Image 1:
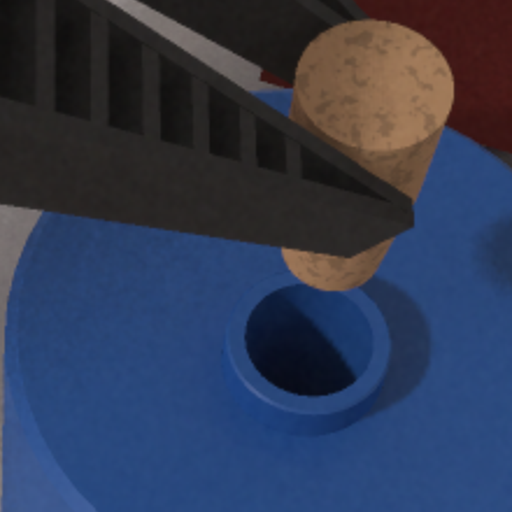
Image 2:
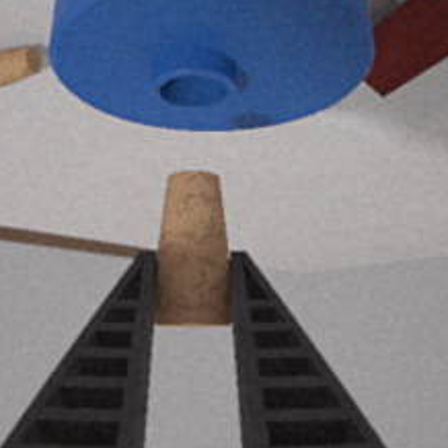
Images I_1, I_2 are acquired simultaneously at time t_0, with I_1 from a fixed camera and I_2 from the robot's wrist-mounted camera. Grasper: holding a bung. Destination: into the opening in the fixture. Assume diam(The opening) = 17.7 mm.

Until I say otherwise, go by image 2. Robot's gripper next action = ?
It's lined up and straight, so guide it straight in.
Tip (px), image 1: (331, 247)
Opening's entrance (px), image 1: (309, 339)
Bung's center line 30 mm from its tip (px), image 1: (367, 112)
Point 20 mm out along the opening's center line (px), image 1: (329, 264)
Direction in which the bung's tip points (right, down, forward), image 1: [0.00, 0.44, 0.90]
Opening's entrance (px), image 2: (193, 92)
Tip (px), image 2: (193, 178)
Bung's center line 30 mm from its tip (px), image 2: (193, 301)
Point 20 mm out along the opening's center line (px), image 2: (193, 164)
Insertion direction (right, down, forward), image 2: [0.00, -0.99, 0.11]
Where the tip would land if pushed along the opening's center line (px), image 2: (193, 91)
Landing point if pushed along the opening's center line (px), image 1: (307, 338)
